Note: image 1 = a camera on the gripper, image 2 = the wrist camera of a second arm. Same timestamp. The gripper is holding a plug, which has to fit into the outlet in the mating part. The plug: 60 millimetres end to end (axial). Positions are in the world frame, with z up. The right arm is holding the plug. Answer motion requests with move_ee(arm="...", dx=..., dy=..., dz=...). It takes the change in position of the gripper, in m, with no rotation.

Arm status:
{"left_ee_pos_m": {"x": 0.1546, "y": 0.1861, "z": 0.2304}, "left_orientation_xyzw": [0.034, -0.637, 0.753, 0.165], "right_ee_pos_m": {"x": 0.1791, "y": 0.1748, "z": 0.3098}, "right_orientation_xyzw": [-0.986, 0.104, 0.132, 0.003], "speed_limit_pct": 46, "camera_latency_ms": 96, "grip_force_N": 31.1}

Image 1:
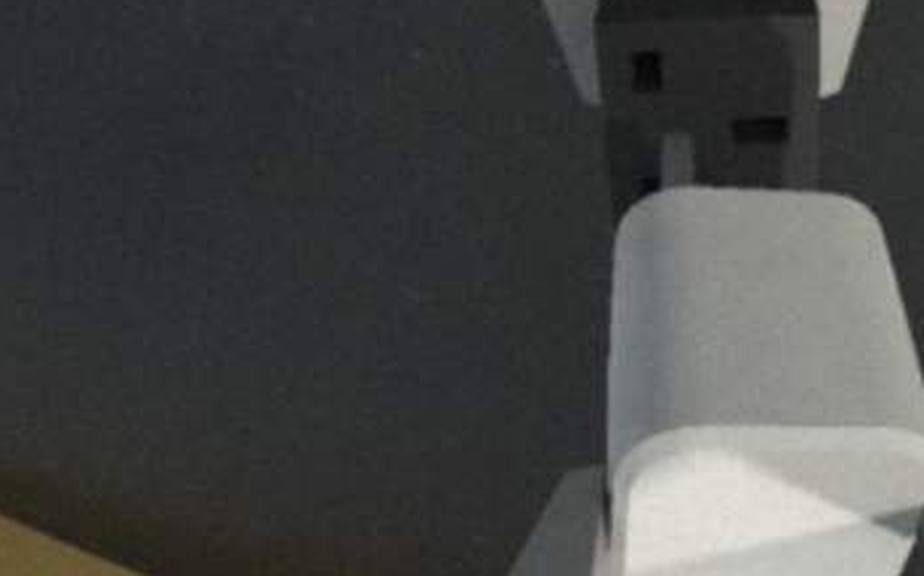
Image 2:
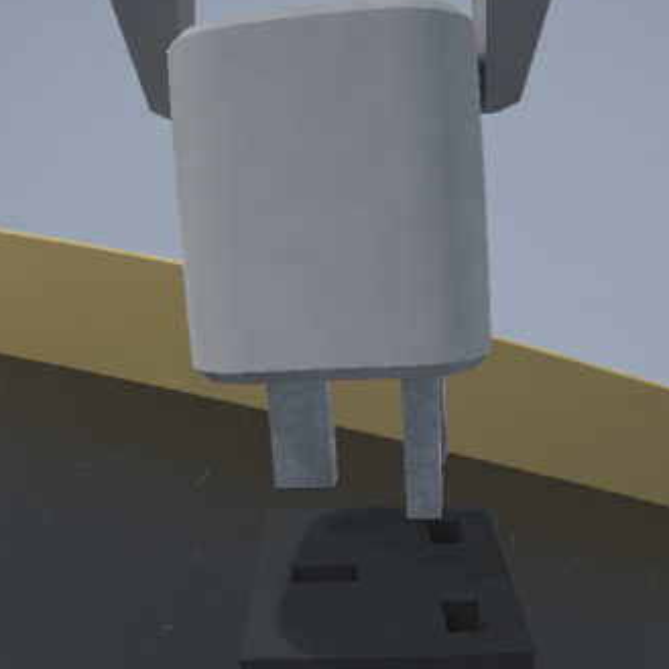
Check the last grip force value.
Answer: 31.1 N
